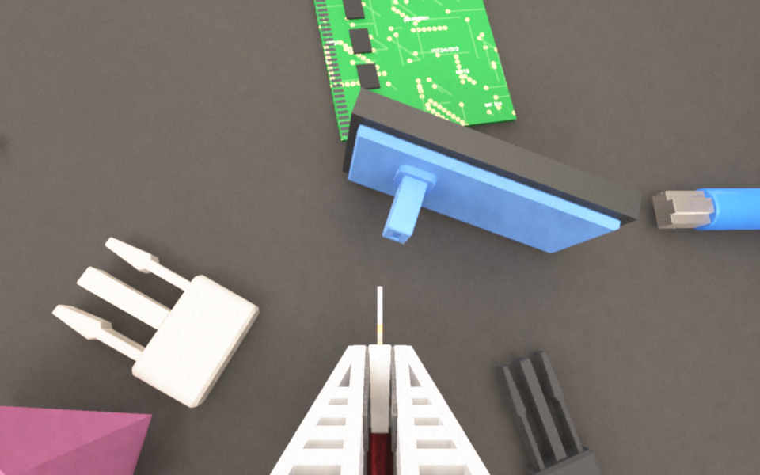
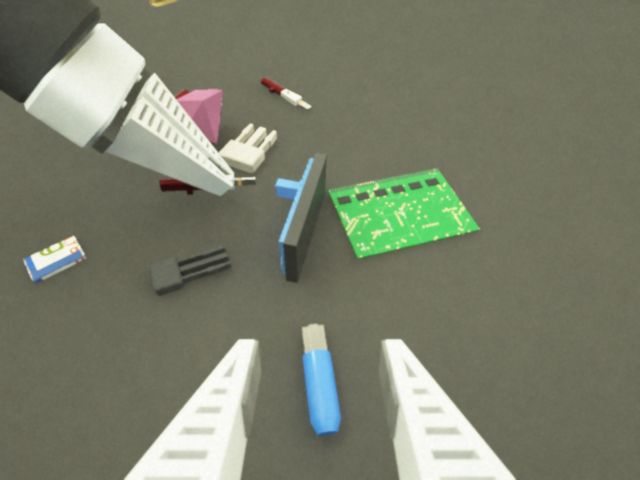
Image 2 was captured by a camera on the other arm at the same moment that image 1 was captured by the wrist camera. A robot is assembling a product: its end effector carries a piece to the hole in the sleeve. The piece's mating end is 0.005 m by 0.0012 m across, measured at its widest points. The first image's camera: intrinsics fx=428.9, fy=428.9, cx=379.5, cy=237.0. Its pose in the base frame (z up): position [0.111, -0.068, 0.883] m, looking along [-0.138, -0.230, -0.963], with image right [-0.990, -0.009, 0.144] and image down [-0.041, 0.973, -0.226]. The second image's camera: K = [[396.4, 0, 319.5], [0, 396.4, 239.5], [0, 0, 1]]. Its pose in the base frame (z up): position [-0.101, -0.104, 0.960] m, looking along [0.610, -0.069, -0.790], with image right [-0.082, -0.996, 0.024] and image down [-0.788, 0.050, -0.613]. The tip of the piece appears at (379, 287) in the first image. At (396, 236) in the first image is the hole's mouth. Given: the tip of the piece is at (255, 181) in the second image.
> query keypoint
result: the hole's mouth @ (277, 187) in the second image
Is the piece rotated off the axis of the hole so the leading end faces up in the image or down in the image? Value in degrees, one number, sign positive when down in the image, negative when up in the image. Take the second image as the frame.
-13
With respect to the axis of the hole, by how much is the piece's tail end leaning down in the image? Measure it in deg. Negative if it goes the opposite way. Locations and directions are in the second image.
13
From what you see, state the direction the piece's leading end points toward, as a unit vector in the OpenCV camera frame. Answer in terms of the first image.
[0.00, -0.97, 0.23]
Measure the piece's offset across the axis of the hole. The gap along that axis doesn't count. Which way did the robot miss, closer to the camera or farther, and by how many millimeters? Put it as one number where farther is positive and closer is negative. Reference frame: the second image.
-1.4 mm
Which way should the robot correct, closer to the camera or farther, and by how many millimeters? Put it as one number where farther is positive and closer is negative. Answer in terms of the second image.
+1.4 mm
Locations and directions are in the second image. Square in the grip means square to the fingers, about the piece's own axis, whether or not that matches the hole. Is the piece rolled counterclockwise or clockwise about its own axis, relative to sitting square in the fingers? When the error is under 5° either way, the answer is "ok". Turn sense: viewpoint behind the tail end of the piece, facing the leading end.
ok
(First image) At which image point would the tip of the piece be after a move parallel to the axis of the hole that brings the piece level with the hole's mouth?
(397, 234)
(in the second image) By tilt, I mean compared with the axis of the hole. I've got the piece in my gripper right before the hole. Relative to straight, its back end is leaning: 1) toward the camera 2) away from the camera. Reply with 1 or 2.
1
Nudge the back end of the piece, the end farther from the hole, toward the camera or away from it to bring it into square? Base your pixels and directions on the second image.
Away from it
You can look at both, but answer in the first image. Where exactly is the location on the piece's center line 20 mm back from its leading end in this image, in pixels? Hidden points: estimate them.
(379, 368)
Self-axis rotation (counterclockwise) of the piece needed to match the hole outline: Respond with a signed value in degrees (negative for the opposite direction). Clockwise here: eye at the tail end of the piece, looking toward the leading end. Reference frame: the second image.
-8
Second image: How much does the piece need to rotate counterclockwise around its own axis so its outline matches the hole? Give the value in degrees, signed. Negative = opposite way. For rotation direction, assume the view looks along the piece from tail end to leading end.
-8
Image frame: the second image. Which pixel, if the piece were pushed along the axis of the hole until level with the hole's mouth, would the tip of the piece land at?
(277, 185)
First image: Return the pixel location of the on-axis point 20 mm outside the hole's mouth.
(373, 306)
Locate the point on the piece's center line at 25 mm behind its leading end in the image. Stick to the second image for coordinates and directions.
(217, 182)
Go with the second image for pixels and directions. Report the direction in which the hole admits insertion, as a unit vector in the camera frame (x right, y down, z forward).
[0.97, 0.19, -0.12]
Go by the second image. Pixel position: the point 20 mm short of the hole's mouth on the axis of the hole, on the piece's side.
(248, 182)
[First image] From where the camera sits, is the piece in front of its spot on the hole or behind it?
in front
